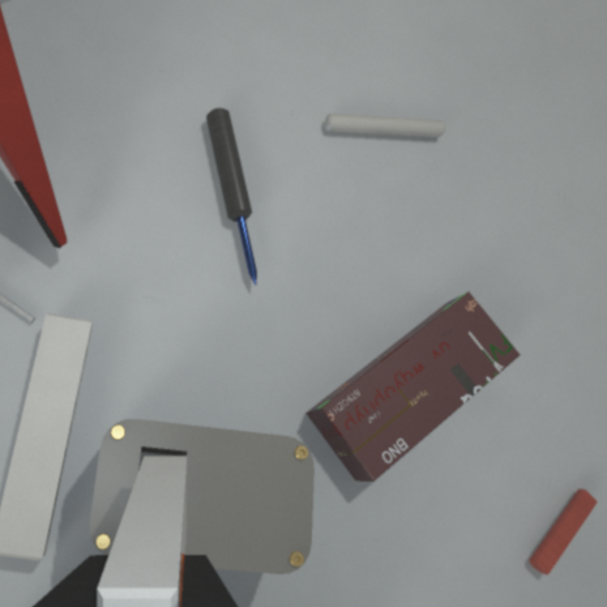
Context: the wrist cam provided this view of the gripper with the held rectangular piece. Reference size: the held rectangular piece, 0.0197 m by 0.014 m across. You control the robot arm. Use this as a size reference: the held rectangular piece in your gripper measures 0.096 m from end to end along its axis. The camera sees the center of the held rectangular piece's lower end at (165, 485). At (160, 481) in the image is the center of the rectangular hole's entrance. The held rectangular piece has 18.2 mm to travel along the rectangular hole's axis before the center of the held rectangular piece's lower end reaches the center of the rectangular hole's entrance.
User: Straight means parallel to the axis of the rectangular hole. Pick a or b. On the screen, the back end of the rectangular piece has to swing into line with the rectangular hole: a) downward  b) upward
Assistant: b
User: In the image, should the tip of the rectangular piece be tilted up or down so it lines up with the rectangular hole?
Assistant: down
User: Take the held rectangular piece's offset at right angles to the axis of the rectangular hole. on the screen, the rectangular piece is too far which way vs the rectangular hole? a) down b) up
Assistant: a
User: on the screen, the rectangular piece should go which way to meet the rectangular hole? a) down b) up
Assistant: b
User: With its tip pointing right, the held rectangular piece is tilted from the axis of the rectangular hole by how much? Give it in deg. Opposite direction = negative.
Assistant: 8
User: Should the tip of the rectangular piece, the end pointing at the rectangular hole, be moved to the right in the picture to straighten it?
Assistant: No
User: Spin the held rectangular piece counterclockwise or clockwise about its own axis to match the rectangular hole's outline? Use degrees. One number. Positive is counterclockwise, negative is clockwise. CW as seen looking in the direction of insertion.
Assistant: -7
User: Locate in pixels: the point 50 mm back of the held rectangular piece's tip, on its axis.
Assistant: (155, 545)
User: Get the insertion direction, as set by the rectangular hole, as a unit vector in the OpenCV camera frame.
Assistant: [-0.15, 0.30, 0.94]
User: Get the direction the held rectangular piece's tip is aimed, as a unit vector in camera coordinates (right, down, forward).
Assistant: [-0.01, 0.04, 1.00]
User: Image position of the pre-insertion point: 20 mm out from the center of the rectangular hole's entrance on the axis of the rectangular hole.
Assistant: (166, 481)
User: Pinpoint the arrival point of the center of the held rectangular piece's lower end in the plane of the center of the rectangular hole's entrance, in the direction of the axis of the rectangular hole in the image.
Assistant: (160, 485)
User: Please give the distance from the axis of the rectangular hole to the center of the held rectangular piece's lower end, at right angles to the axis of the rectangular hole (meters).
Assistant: 0.001 m
